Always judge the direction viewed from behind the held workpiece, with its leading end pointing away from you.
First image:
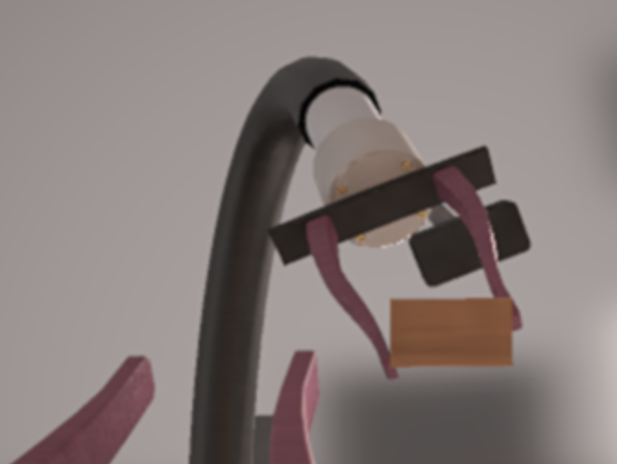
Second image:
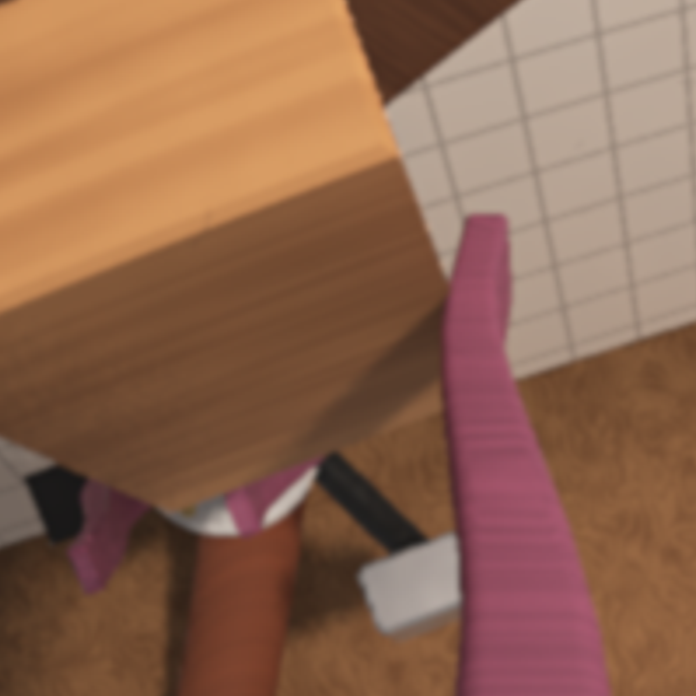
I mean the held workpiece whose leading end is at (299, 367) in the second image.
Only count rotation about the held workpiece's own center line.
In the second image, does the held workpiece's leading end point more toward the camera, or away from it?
Away
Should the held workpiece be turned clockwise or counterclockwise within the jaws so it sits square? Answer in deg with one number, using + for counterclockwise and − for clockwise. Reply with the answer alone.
-21
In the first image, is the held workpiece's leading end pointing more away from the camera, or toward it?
Toward
